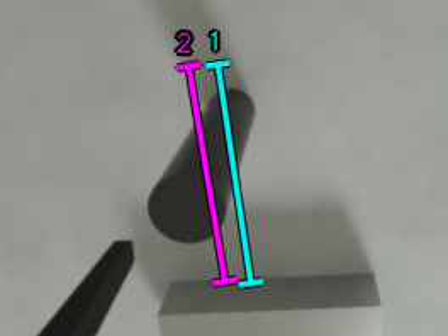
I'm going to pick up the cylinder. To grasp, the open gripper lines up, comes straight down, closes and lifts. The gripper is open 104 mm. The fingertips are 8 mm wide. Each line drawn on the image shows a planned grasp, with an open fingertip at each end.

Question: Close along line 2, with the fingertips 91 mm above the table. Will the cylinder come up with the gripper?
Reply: Yes
